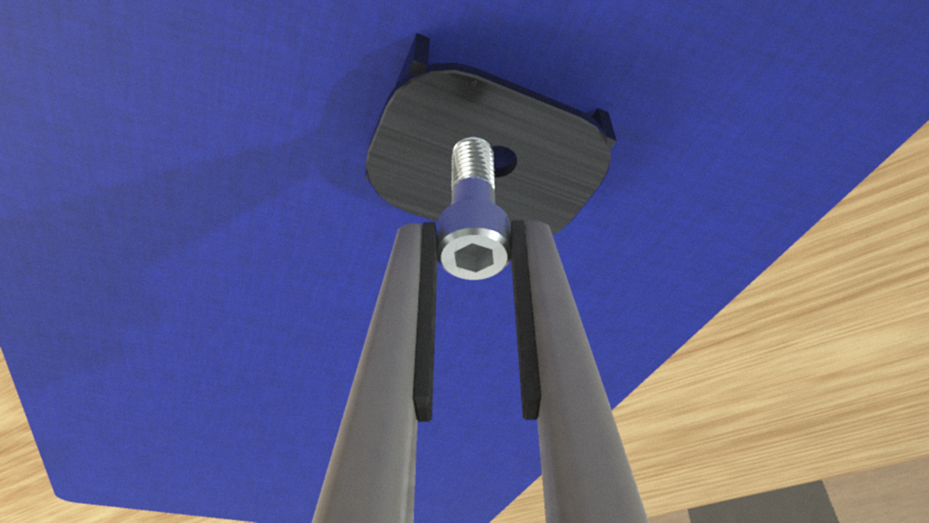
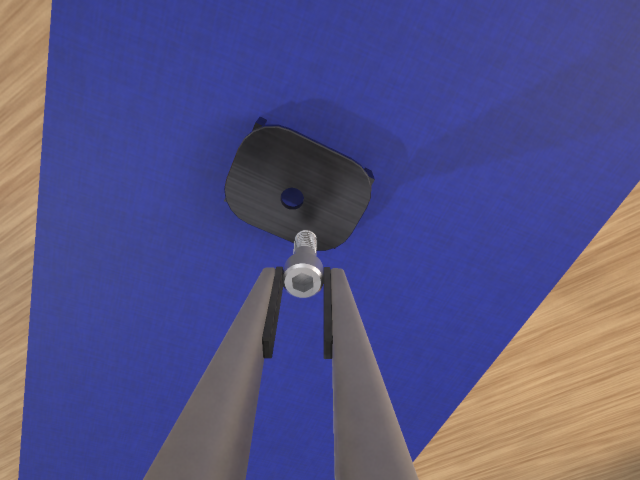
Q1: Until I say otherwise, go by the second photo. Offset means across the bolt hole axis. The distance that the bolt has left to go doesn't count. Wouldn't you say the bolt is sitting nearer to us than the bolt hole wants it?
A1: No
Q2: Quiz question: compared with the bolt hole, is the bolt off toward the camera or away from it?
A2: Away from it
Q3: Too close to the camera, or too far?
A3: Too far.
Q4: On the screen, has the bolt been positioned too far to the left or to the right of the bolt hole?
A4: It has been positioned too far to the right.
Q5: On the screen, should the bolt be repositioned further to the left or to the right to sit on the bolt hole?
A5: It should be repositioned further to the left.
